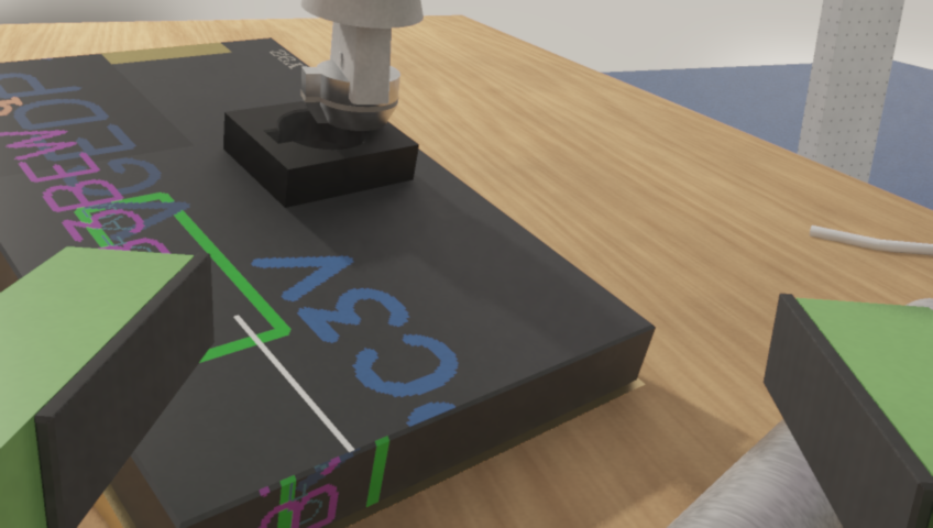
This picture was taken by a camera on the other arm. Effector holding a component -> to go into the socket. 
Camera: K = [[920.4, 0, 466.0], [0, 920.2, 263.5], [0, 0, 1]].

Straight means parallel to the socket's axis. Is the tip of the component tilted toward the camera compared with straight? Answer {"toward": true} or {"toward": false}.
{"toward": true}

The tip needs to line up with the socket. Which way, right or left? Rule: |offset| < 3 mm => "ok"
Left

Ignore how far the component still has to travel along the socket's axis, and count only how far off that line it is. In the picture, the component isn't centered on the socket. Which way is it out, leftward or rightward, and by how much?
Rightward, 5.9 mm

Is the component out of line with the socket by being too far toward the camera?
No

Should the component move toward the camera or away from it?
toward

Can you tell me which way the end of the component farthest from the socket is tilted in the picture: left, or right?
Left

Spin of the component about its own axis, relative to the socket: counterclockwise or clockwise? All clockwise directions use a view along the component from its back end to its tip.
Clockwise

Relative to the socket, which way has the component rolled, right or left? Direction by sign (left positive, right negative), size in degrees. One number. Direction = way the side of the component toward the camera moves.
19.9

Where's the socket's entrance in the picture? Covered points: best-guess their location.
(322,128)

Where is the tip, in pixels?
(355,120)

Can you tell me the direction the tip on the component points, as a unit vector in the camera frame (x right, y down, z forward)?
[-0.11, 0.88, 0.47]

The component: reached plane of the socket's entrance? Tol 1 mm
Yes

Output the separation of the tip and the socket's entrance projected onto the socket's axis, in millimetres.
0.8

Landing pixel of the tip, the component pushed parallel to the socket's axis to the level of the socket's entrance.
(355,123)

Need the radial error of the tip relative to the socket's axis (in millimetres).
7.0
